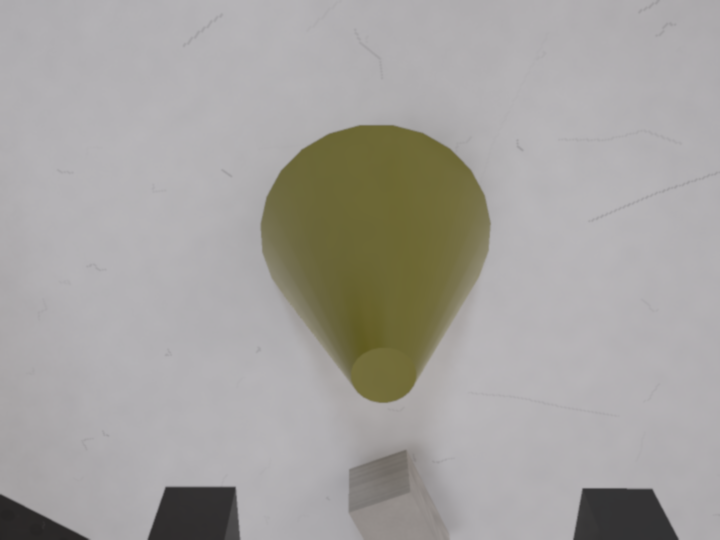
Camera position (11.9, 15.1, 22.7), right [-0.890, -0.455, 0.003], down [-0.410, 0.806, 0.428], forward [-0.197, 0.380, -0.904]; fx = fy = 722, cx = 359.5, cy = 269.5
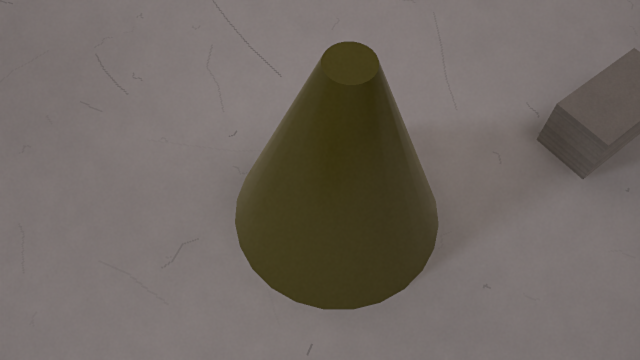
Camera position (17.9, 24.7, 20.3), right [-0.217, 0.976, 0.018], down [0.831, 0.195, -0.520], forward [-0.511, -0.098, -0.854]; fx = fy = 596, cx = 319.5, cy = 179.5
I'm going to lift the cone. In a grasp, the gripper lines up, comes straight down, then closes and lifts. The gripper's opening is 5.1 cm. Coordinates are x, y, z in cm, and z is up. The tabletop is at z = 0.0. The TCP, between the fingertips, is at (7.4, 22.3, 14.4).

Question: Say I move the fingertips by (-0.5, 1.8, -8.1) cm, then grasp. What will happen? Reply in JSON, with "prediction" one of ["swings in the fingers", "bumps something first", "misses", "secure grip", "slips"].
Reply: {"prediction": "secure grip"}

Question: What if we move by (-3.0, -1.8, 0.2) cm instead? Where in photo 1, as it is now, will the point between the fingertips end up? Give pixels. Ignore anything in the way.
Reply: (641, 529)
